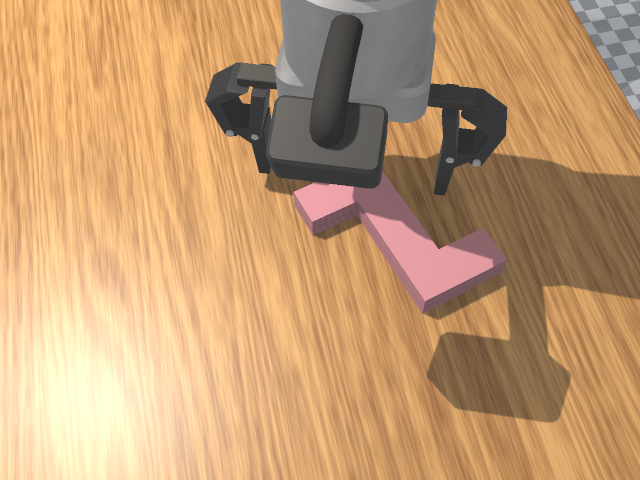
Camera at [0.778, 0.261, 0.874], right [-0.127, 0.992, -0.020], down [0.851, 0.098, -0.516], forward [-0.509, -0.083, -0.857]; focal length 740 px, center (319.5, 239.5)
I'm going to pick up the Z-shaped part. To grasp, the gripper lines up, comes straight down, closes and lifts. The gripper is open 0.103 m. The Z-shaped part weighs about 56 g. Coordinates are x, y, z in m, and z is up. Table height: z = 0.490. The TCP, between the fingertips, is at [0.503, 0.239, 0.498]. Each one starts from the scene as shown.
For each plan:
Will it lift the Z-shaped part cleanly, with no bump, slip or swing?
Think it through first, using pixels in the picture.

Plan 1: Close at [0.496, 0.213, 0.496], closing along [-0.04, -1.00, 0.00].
Open fingertips: [234, 152] and [393, 171]
Their height above the table: 0.006 m
Way in: clear.
The fingers overlap it by 0.009 m from their tips.
They only catch its edge, so the first finger pushes it aside.
Answer: No.

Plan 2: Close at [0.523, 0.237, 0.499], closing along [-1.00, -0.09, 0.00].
Open fingertips: [344, 270] and [348, 131]
Their height above the table: 0.009 m
Way in: clear.
The fingers overlap it by 0.006 m from their tips.
Width at the pads: 0.038 m
Once gripped, the pads press on it about 10° from head-on.
Weight: about 56 g
Center of mass: [396, 231], 0.040 m horizontally from the middle of where it's gripped
The pads can hold that.
Answer: Yes.

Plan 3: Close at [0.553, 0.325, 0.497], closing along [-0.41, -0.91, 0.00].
Open fingertips: [412, 217] and [574, 296]
Their height above the table: 0.007 m
Way in: a finger hits the Z-shaped part at [396, 216].
Answer: No.

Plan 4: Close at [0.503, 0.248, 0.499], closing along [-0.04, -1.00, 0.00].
Open fingertips: [286, 164] and [449, 184]
Their height above the table: 0.009 m
Way in: clear.
The fingers overlap it by 0.007 m from their tips.
They meet a corner or a slope.
That's too steep for friction to hold.
Answer: No.

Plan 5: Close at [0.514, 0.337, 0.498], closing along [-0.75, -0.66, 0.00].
Open fingertips: [456, 147] and [570, 263]
Their height above the table: 0.008 m
Way in: clear.
Between the pads: nothing. They close 0.020 m to the side of it.
Answer: No.
